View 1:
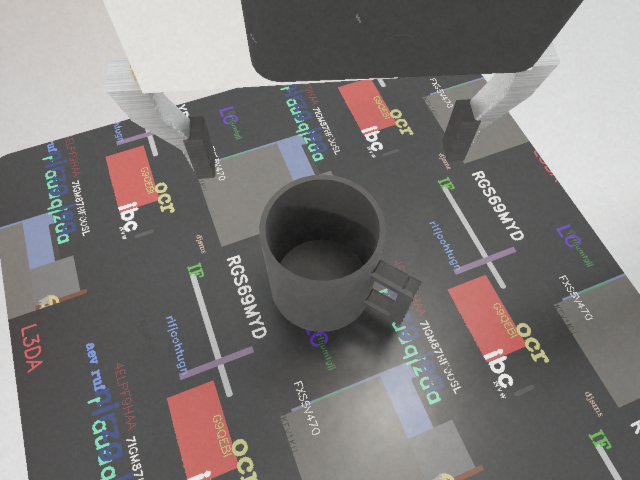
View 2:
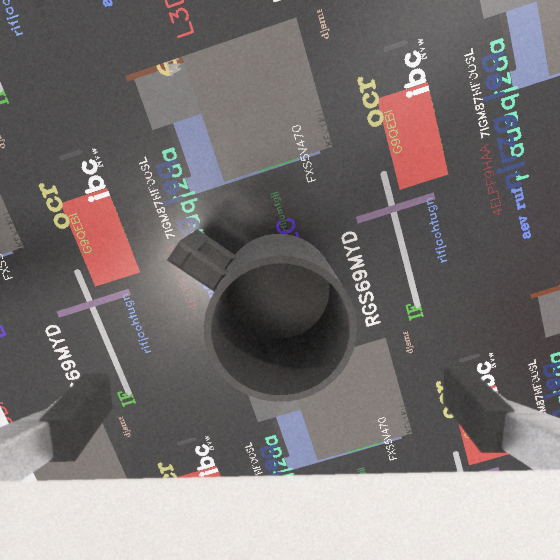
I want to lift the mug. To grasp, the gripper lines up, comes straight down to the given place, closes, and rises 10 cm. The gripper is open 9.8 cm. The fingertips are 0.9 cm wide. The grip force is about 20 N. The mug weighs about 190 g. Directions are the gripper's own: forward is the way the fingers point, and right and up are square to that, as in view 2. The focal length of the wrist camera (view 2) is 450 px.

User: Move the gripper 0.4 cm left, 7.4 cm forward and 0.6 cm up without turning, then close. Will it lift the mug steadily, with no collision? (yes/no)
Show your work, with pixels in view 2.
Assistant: Open fingertips: [158, 303] and [374, 299]
Their height above the table: 9.4 cm
Way in: clear.
Between the pads: nothing. They close 0.8 cm short of it.
Answer: no
